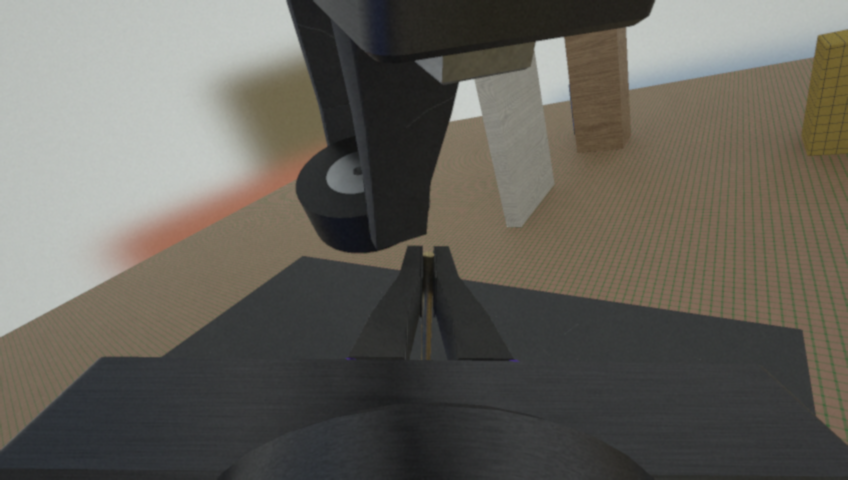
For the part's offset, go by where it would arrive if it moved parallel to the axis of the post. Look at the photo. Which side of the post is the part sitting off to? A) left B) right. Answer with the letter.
A

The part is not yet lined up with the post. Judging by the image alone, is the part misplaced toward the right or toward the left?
Toward the left

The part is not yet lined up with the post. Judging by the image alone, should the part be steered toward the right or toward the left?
Toward the right

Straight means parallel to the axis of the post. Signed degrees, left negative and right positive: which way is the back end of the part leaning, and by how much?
-10°

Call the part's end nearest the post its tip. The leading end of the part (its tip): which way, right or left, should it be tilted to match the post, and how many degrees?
Left, 10°

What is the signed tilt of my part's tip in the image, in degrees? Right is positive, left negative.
10°

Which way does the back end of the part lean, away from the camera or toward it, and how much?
Toward the camera, 22 degrees.

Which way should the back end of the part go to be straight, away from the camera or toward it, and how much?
Away from the camera, 22 degrees.

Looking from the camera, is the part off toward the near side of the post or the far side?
Far side

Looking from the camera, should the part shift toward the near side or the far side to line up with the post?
Near side

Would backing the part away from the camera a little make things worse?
Yes
